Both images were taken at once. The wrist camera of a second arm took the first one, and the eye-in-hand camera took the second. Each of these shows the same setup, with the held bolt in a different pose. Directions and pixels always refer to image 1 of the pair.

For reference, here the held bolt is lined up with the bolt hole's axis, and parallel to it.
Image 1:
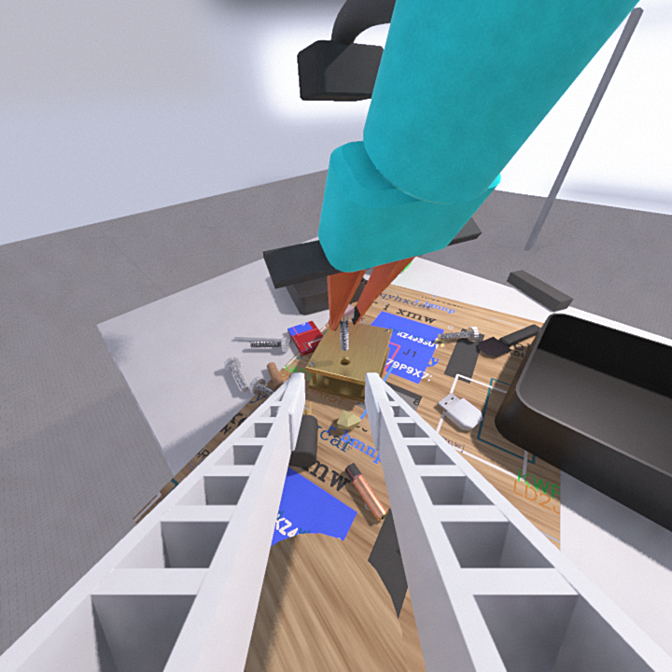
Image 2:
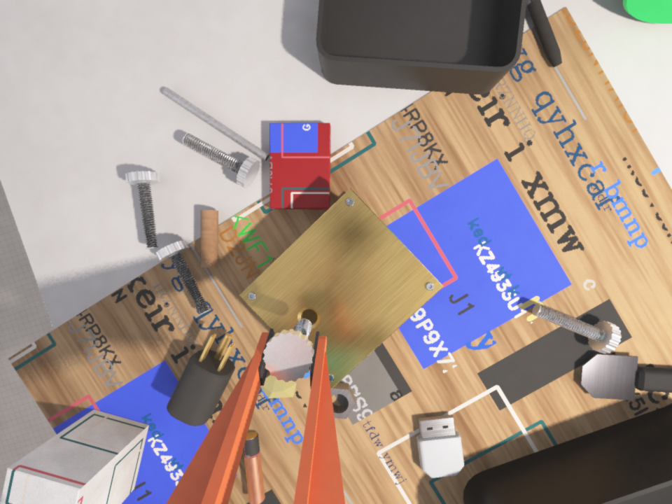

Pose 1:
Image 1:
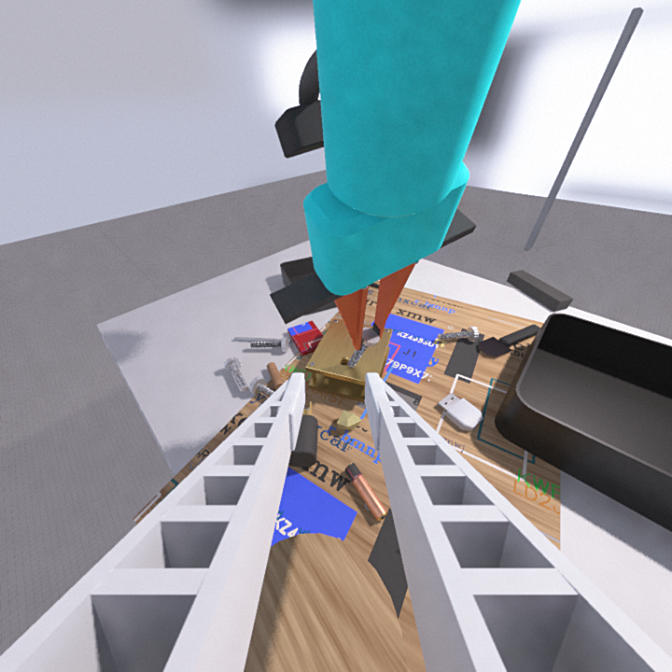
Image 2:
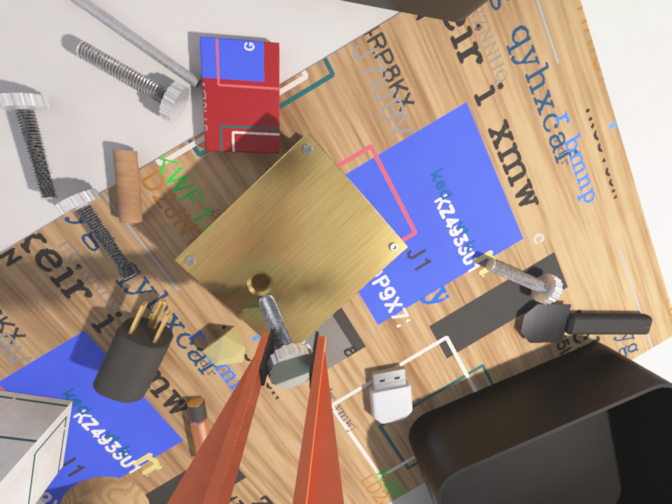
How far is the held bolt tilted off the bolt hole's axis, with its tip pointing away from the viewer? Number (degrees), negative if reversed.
6
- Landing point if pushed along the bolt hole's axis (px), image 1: (351, 365)

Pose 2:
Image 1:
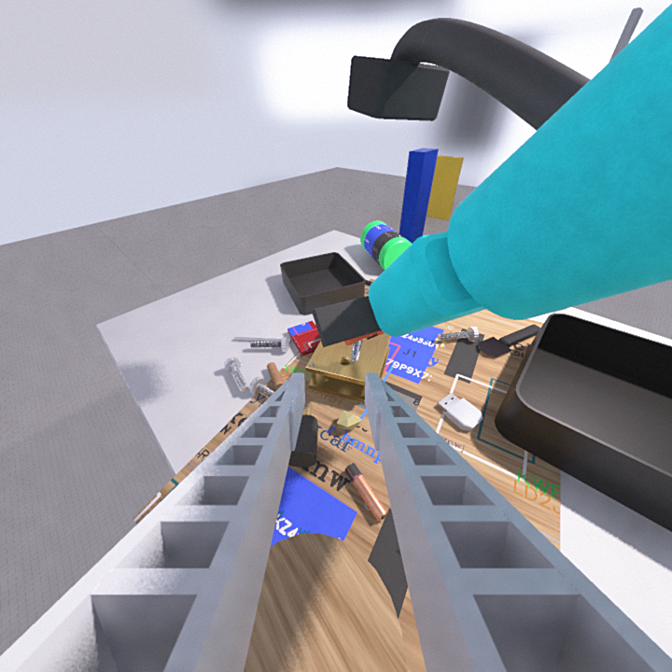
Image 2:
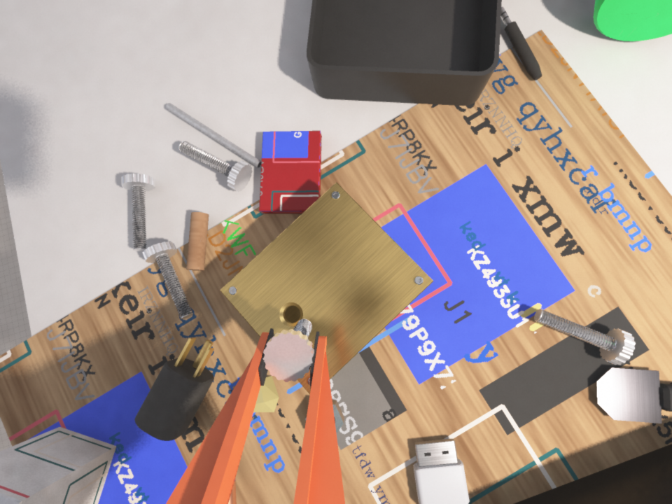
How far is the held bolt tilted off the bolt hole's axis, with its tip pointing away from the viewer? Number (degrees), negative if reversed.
8
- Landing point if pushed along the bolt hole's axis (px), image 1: (354, 361)
